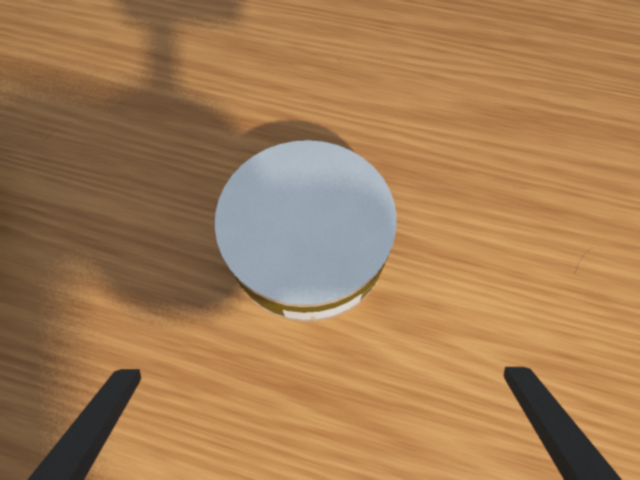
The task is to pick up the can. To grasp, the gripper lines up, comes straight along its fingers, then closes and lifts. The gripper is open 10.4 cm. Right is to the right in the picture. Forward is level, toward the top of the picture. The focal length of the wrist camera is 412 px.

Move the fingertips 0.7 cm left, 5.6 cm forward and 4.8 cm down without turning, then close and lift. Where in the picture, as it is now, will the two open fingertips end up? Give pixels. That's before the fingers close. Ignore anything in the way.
[190, 251] and [423, 249]

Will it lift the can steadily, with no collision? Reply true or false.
false
